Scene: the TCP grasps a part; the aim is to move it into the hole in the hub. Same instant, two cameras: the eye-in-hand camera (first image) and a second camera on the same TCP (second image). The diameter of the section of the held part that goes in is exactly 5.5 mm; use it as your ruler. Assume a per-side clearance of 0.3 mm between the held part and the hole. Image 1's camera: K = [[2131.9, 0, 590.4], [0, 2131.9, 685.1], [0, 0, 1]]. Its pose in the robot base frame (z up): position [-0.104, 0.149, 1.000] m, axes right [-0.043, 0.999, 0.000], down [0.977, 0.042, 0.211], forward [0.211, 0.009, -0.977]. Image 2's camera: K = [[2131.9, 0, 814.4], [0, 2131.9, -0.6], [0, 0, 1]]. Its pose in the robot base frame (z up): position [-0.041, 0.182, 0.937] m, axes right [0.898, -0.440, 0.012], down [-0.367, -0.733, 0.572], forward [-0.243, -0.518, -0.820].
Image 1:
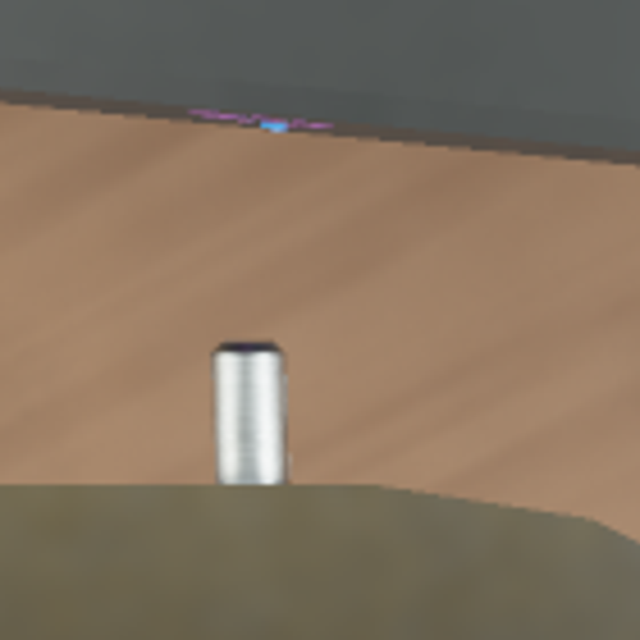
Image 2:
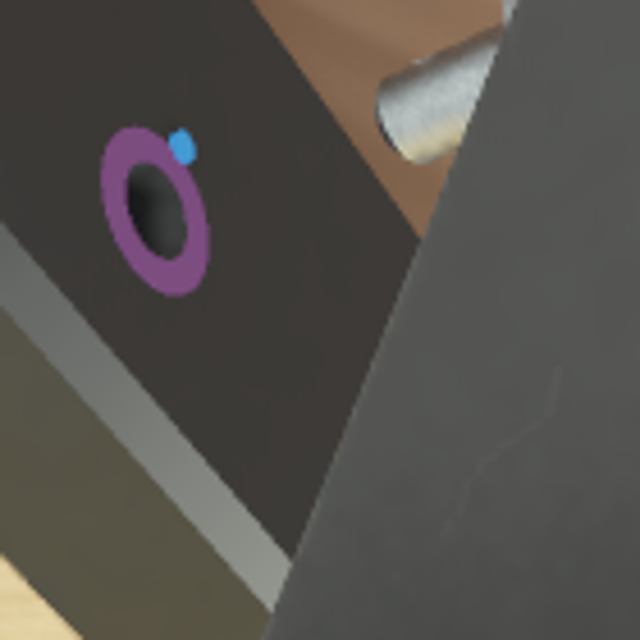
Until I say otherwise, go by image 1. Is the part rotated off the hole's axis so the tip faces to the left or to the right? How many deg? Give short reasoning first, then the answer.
Tip at [248, 341]
10 mm back along its center line: [252, 477]
If it were straight, that would be at [239, 477]
The difference has a component of 12.7 px to the right
At about 13.62 px/mm, that's 12.7 / 13.62 = 0.9 mm
Its rear end leans asin(0.9 / 10) = 5° that way, so its tip points to the left
=> Left, 5°
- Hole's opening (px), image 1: [261, 119]
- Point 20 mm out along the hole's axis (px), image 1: [244, 398]
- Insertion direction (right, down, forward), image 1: [0.10, -0.97, -0.21]
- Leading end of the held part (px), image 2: [394, 125]
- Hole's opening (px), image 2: [156, 210]
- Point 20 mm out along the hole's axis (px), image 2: [458, 102]
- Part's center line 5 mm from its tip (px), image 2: [468, 91]
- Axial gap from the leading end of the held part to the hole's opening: 15.9 mm
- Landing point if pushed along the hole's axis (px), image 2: [156, 211]
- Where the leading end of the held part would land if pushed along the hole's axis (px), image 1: [261, 119]

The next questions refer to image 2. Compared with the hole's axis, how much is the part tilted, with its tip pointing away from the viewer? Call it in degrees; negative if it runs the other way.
3
